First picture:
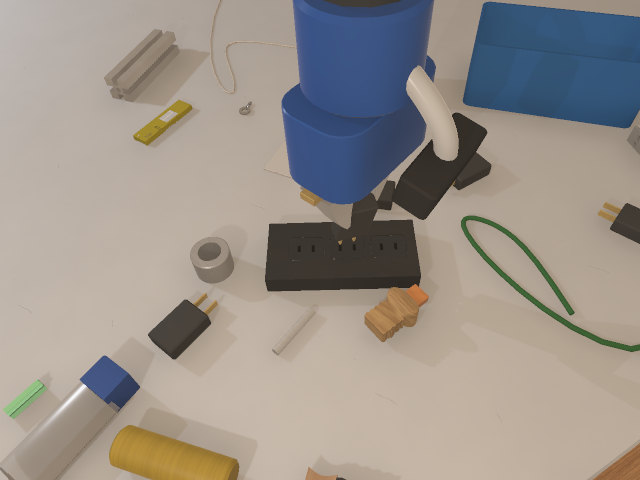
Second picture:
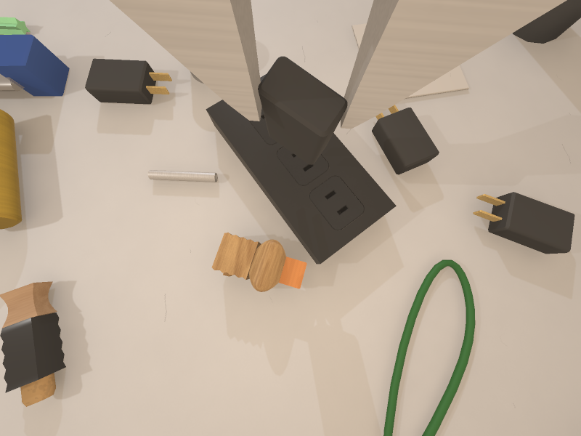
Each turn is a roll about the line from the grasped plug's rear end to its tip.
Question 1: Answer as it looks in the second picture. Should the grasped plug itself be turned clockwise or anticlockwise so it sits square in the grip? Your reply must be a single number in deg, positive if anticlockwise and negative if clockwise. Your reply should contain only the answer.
30
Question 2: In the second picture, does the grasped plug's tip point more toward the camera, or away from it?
away
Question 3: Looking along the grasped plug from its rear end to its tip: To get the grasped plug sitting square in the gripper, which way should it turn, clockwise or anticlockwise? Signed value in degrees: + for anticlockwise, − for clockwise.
30
